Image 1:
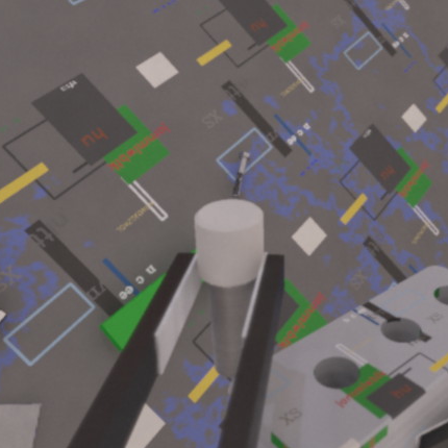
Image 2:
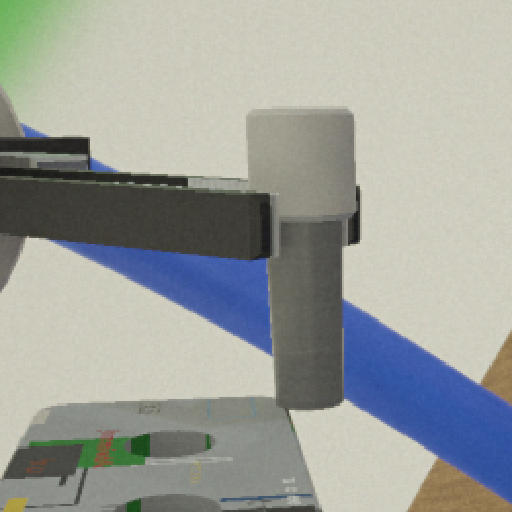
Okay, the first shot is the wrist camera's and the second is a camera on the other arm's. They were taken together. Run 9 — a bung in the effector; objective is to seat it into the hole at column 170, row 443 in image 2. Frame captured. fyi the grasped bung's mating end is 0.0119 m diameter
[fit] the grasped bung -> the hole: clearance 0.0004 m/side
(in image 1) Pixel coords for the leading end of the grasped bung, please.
[234, 363]
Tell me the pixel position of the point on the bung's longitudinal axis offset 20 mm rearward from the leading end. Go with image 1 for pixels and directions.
[232, 301]
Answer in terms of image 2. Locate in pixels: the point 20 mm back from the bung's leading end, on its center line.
[305, 278]
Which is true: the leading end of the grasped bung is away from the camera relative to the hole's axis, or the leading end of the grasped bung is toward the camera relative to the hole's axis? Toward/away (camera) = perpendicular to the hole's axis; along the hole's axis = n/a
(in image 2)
away
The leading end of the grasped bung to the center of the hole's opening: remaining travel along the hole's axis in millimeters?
0.3 mm
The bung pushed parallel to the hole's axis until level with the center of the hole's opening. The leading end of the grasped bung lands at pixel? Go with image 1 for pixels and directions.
[234, 364]
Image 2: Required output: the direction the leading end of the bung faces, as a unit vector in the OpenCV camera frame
[0.02, 0.98, 0.18]
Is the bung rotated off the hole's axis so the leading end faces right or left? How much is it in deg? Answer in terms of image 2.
1 degree right
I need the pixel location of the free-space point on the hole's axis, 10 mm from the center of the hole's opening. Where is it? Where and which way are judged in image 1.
[337, 341]
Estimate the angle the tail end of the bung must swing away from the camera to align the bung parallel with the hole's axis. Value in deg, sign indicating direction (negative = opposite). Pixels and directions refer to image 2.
-1
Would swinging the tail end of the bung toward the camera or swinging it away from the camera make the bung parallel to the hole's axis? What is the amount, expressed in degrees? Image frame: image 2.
1 degree toward
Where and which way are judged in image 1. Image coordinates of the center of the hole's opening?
[336, 372]
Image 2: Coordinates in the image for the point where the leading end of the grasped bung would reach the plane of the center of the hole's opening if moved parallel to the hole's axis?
[310, 403]
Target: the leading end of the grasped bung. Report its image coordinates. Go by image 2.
[310, 401]
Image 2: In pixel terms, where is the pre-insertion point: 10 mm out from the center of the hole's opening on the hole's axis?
[168, 374]
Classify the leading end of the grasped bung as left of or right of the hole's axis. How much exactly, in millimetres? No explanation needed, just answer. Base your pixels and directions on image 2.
20.8 mm right
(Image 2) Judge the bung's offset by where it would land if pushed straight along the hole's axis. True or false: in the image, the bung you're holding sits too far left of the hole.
False
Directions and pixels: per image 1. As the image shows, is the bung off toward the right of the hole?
No
